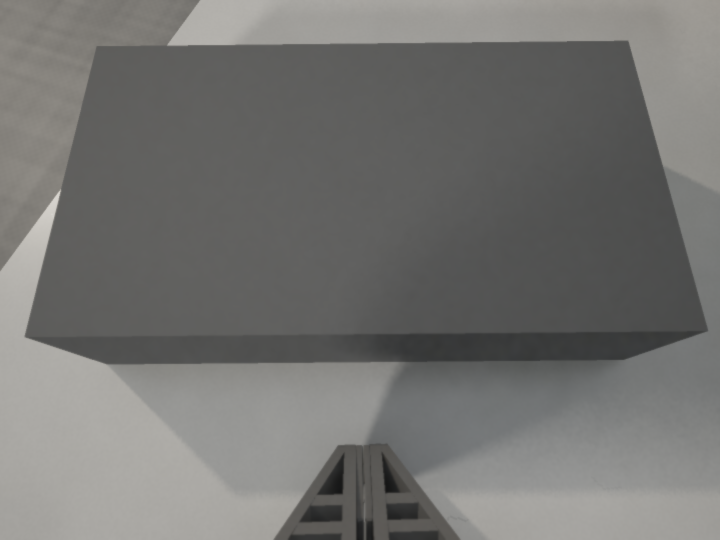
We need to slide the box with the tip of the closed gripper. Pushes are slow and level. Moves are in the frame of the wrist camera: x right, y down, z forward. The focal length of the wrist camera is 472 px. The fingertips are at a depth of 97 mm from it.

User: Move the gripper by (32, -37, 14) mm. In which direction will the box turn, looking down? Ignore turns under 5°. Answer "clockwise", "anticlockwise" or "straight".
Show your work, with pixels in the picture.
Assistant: The push goes from (363, 470) to (501, 288).
In the picture, it goes mostly up.
The center of mass is at (363, 205). Projected to the push's height, it's at (363, 222).
The push's line passes right of the center of mass.
Pushing up, right of the center of mass, turns it counterclockwise.
Answer: anticlockwise
